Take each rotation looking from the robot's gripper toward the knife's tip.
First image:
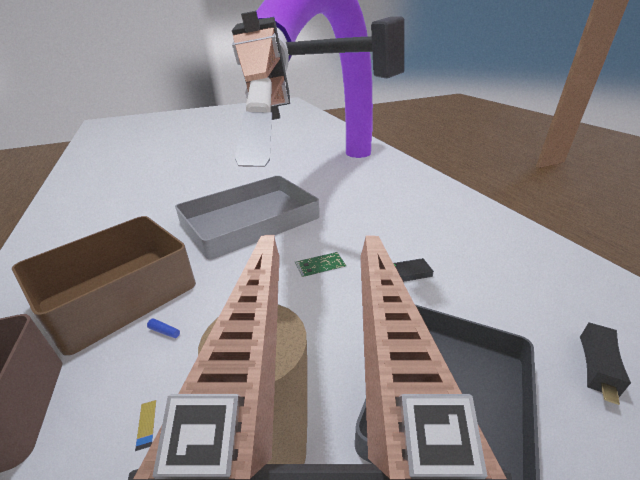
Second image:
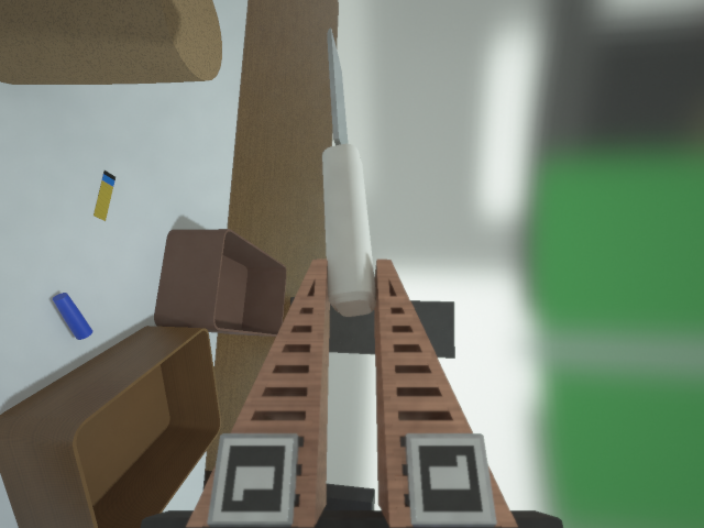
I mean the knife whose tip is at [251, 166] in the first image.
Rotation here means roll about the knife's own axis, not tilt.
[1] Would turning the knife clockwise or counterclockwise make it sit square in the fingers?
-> clockwise

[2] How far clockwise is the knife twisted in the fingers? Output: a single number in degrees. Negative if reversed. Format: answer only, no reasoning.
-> -12
